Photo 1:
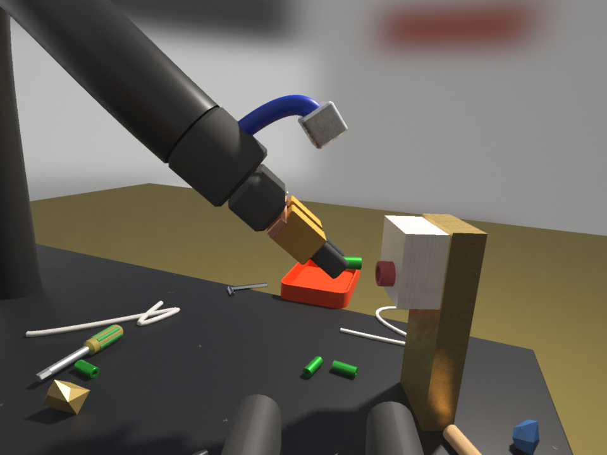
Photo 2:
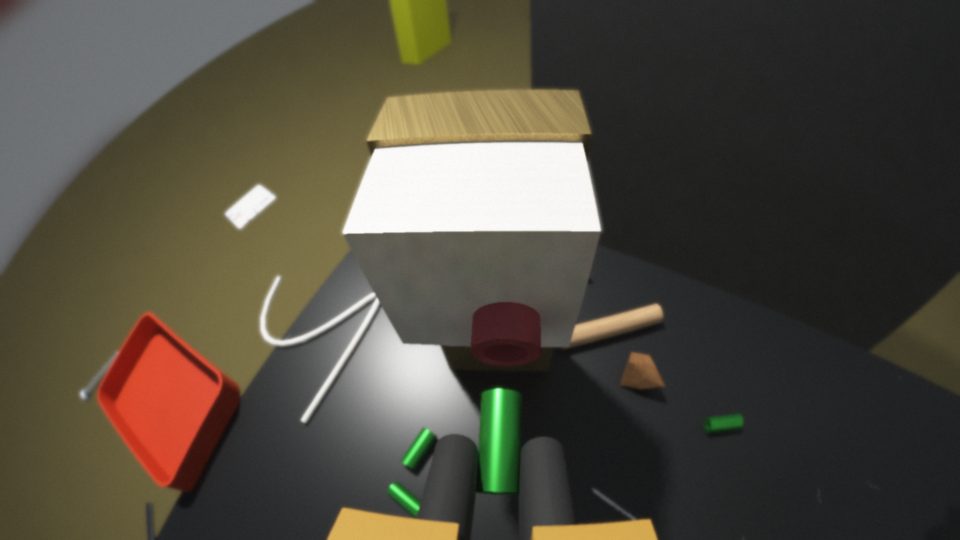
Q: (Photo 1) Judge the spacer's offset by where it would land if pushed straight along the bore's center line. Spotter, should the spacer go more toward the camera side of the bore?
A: No
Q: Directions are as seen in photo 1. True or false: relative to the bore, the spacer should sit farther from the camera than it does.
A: True
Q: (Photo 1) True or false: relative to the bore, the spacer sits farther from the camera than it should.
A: False
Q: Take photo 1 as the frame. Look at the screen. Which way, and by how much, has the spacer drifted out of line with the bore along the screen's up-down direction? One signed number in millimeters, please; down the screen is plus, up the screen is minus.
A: -8 mm
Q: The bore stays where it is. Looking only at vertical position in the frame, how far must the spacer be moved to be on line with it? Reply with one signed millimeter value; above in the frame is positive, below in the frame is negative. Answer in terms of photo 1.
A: -8 mm
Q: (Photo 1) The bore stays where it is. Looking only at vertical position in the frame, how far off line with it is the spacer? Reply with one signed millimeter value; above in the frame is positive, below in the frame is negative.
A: +8 mm
